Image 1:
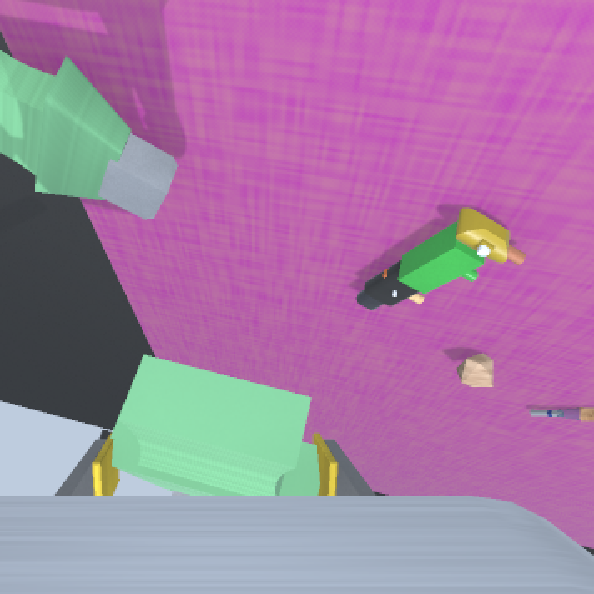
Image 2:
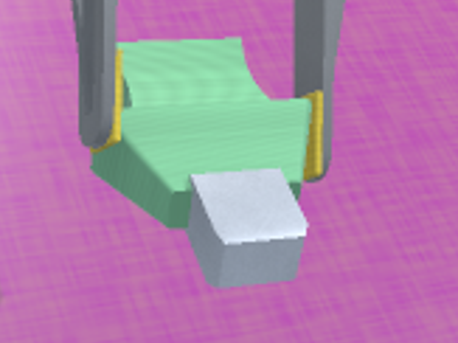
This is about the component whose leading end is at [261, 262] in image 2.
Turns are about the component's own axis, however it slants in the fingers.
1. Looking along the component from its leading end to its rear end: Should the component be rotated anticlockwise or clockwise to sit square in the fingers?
clockwise

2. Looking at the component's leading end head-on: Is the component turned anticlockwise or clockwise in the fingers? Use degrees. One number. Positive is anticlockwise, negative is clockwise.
16

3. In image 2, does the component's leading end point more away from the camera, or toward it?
toward

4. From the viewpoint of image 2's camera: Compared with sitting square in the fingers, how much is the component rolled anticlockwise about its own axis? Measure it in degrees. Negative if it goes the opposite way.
16

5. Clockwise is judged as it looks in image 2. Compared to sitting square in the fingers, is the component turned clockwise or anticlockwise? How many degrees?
anticlockwise, 16°
